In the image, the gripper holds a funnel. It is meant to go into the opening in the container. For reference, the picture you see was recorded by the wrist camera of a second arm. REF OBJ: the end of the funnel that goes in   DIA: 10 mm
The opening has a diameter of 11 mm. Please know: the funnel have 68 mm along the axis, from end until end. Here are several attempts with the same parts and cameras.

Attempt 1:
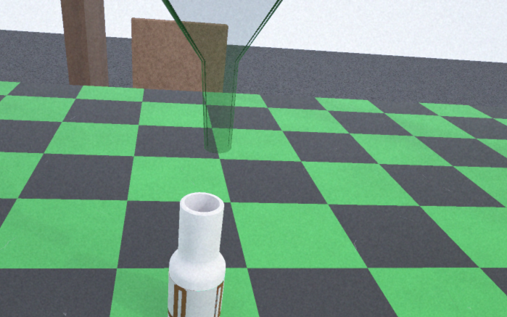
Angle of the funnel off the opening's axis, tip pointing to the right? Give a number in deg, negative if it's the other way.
4
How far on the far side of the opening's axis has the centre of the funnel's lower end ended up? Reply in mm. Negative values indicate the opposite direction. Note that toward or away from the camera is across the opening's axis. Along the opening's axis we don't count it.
6.2
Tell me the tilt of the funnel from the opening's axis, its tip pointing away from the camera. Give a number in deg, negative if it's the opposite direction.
1
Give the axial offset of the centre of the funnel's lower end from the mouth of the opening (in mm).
15.9 mm

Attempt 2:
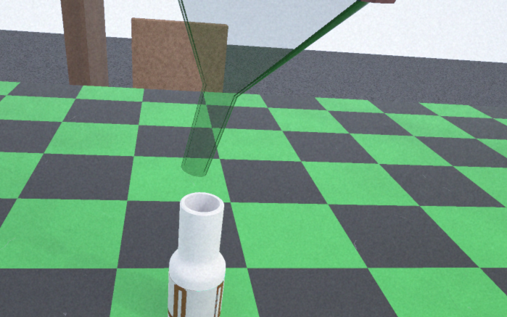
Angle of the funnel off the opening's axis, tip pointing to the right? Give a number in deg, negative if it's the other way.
-14
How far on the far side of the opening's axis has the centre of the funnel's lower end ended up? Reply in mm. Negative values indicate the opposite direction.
3.1
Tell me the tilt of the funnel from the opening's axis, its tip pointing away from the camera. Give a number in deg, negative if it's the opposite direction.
-1
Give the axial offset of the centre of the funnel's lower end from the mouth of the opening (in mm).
9.4 mm

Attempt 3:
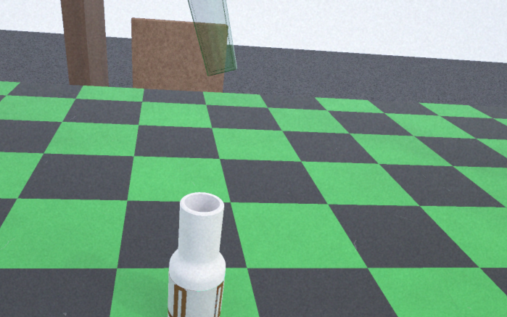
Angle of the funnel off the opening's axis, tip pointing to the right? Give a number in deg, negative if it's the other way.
18
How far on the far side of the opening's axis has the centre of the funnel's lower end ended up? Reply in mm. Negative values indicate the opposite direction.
2.7
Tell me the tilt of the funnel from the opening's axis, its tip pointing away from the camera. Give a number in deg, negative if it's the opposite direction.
-12
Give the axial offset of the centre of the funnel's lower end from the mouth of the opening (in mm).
38.7 mm

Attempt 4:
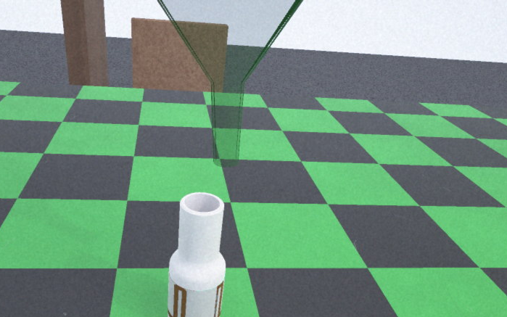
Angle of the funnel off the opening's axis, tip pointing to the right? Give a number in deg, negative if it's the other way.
4
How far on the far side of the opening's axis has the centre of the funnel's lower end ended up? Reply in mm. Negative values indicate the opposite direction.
12.7
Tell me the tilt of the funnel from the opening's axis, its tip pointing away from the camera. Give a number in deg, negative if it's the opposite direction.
-4
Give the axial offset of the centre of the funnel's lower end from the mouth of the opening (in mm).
8.2 mm

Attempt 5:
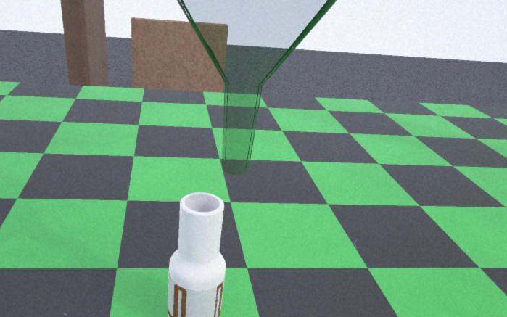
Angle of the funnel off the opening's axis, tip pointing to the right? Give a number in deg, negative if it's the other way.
1
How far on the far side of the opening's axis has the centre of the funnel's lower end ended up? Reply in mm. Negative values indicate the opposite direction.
1.5
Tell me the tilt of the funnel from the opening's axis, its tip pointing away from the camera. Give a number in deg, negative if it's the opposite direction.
1
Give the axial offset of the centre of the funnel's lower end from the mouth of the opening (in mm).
11.8 mm

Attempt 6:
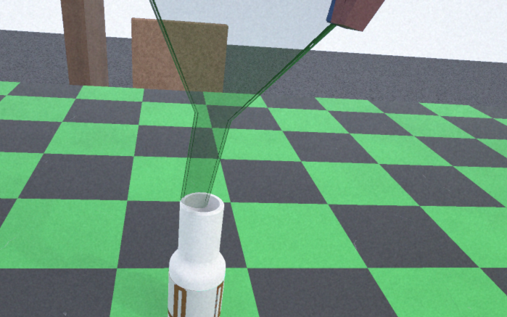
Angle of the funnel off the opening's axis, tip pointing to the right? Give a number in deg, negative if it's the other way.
-8
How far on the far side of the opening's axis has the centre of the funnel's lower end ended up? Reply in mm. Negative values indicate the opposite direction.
-6.8
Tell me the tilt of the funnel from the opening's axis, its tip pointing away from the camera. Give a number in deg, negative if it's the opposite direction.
-9
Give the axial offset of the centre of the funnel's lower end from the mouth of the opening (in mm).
4.0 mm

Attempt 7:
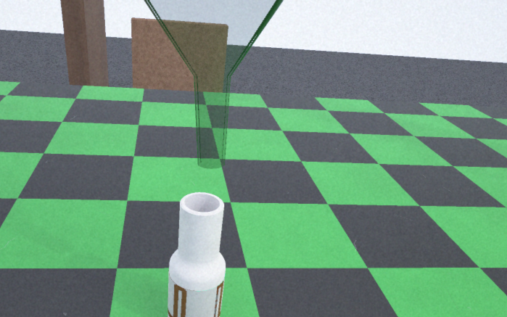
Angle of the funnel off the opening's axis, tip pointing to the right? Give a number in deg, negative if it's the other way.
4
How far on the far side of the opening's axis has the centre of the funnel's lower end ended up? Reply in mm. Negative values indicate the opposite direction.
2.3
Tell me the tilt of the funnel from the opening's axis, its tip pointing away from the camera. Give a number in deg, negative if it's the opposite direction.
-5
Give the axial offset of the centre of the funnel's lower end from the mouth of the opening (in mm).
12.2 mm

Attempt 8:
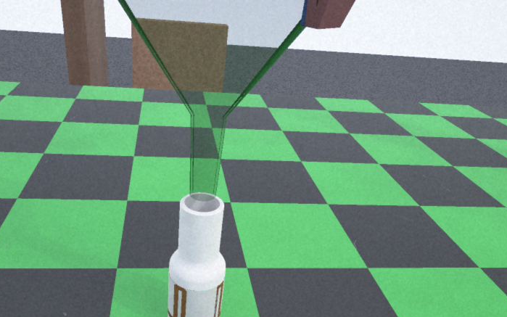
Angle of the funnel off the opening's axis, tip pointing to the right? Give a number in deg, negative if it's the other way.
0
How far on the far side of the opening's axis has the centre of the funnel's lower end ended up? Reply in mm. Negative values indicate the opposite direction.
0.0
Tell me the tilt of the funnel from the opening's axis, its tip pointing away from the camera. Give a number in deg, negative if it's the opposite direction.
0
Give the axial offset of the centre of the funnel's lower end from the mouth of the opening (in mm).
2.9 mm
